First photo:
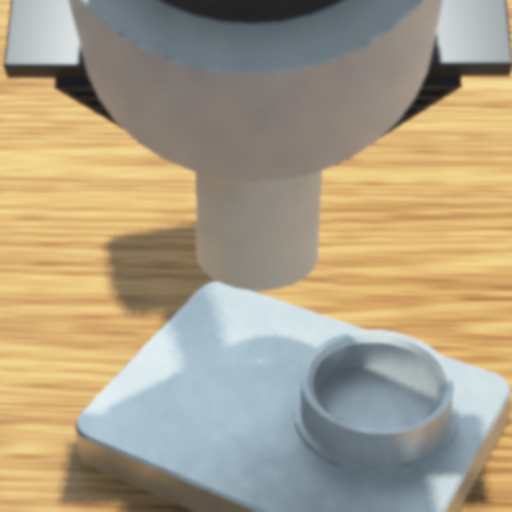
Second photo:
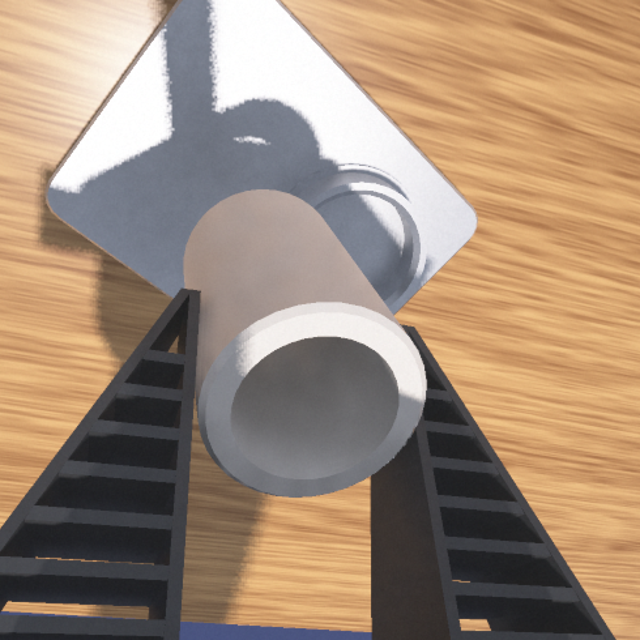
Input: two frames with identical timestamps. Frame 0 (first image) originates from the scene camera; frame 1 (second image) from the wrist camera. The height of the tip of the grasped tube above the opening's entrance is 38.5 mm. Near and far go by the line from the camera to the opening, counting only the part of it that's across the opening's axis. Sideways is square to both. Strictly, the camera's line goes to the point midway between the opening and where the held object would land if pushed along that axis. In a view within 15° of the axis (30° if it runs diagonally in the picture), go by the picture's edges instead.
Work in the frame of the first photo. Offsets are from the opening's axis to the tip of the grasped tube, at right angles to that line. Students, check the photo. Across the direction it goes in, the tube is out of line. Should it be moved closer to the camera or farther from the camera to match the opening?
Closer
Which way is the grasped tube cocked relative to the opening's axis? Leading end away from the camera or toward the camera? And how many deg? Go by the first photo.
0 deg
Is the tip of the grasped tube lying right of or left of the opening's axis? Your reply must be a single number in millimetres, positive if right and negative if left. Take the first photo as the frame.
-32.9
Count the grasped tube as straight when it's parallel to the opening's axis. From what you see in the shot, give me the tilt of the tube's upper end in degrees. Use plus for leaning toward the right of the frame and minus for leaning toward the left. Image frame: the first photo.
2°
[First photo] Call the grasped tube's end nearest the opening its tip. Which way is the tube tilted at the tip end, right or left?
Left
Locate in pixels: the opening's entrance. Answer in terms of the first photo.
(376, 379)
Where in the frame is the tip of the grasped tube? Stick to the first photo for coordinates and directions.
(257, 252)
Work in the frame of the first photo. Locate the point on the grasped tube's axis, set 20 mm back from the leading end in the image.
(258, 190)
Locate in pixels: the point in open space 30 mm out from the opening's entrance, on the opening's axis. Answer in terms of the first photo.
(380, 292)
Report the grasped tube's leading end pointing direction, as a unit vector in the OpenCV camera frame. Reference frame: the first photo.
[-0.01, 0.87, 0.49]
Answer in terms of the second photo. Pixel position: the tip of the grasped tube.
(261, 266)
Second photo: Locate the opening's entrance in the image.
(354, 258)
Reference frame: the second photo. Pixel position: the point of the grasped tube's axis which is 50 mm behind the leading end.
(309, 393)
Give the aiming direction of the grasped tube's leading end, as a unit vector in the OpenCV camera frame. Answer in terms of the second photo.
[-0.18, -0.51, 0.84]
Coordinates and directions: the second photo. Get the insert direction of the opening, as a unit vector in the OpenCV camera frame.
[-0.15, -0.51, 0.85]
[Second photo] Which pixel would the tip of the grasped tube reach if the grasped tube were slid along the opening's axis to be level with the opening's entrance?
(245, 214)
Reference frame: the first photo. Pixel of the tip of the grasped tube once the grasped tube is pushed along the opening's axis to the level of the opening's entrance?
(259, 364)
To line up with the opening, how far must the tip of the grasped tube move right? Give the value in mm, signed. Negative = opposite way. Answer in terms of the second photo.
20.8
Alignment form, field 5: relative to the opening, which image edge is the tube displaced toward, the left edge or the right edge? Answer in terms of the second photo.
Left edge
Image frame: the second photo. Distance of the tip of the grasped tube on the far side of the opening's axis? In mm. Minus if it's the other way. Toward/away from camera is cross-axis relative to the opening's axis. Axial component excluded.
-25.9
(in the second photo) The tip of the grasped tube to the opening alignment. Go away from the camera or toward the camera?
Away
